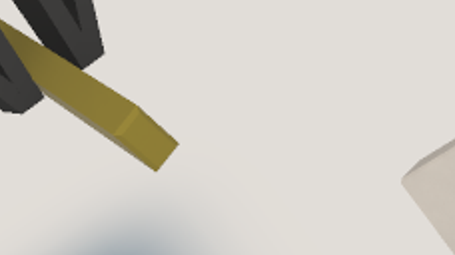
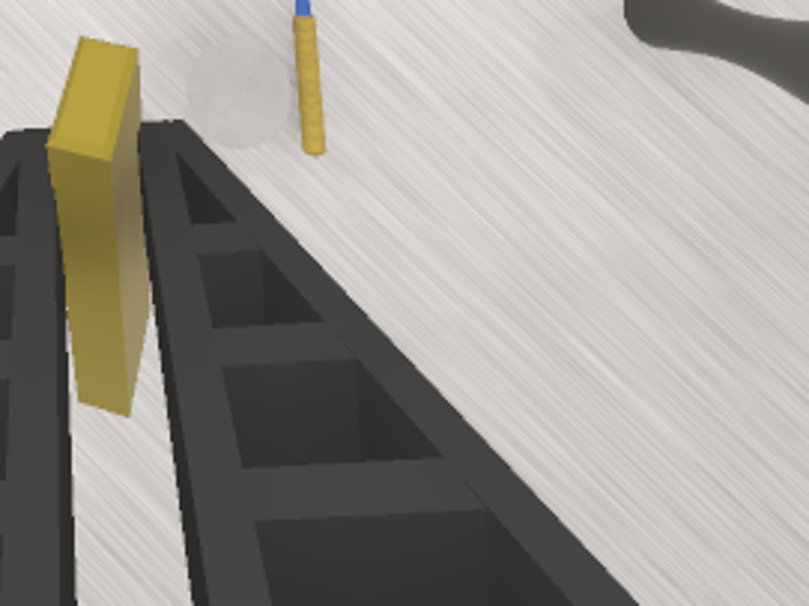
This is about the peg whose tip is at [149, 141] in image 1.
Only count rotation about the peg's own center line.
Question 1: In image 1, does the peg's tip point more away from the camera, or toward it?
toward
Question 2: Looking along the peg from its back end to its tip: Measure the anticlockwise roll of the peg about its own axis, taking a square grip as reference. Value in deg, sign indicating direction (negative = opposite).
-18
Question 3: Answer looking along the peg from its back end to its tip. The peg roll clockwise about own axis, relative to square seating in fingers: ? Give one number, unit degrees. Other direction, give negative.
+18
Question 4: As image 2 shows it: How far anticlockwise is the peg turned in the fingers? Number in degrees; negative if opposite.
-18
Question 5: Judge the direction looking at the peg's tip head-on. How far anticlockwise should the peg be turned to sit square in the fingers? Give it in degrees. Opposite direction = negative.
-18
